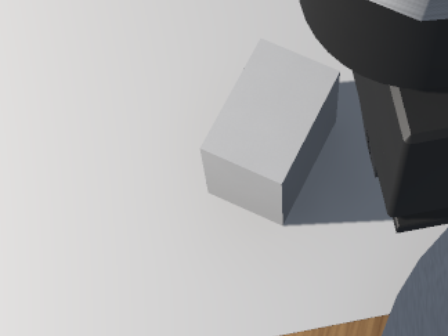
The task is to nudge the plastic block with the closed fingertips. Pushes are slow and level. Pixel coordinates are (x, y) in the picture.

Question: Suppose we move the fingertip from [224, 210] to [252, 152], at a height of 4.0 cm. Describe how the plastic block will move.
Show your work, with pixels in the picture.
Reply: In the picture, it goes mostly up.
The center of mass is at [271, 134]. Projected to the push's height, it's at [271, 115].
The push's line passes through the center of mass.
Pushing up, through the center of mass, slides it with almost no turn.
Answer: It slides along with almost no turn.
